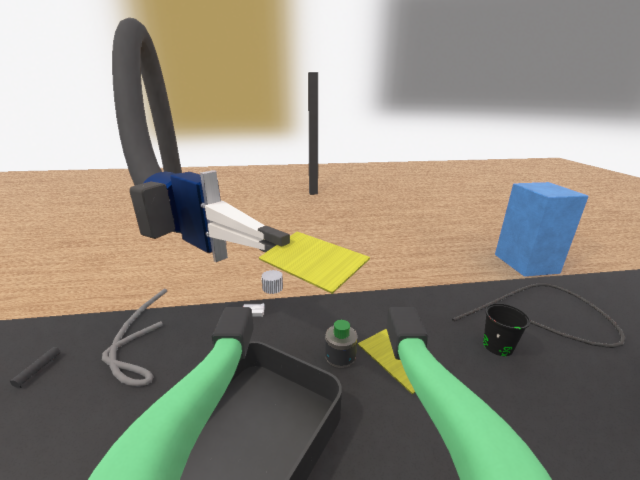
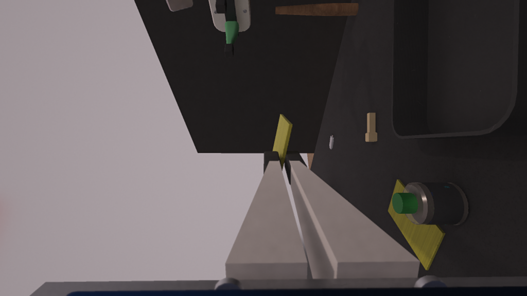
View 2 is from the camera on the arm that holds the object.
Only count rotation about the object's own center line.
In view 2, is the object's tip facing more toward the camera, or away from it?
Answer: away
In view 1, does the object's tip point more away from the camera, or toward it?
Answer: toward
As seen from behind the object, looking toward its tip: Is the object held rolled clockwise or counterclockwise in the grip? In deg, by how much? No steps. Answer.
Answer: clockwise, 11.8°
